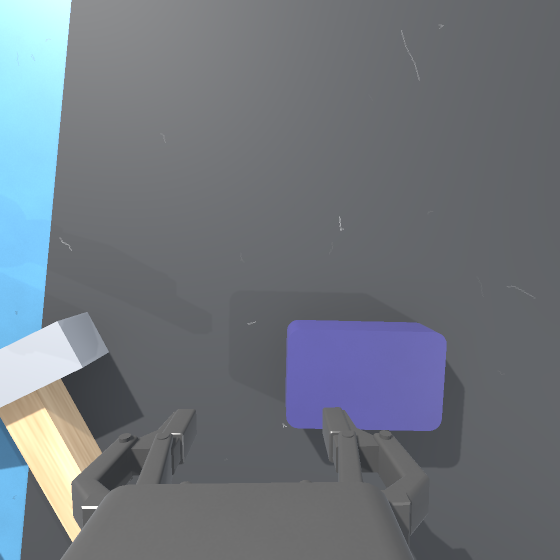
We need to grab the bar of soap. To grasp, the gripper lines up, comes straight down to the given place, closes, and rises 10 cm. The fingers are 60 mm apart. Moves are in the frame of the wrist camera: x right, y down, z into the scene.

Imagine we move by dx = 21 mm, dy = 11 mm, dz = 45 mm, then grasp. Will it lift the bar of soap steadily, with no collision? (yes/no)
no

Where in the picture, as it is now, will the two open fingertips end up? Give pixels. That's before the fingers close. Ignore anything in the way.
(248, 409) and (346, 407)

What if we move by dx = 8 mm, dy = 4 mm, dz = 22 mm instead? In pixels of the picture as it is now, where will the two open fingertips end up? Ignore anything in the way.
(220, 411) and (331, 410)

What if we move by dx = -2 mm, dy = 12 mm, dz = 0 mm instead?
(192, 446) and (317, 445)

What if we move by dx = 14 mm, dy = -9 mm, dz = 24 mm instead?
(233, 387) and (342, 386)

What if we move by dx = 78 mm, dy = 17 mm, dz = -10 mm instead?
(366, 470) and (500, 469)

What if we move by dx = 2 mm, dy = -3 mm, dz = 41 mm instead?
(216, 388) and (316, 387)
